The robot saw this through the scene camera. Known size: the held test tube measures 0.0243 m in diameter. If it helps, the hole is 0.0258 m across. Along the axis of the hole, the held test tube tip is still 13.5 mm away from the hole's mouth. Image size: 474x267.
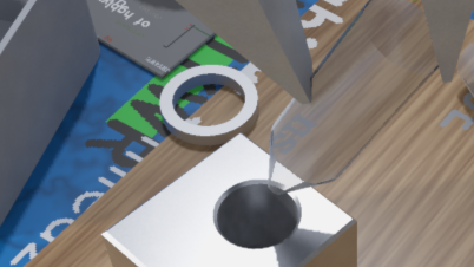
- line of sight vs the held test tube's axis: 41°
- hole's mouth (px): (257, 213)

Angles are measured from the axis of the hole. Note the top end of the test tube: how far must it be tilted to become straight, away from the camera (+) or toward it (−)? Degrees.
8°

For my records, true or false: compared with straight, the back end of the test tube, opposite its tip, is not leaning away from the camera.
True

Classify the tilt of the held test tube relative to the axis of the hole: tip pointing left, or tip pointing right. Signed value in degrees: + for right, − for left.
-28
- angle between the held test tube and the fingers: 42°
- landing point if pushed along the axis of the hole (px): (279, 212)
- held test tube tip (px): (276, 186)
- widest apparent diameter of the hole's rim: 82 px
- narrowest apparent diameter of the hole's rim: 64 px
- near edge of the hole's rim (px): (260, 246)
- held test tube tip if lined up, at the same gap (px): (254, 186)
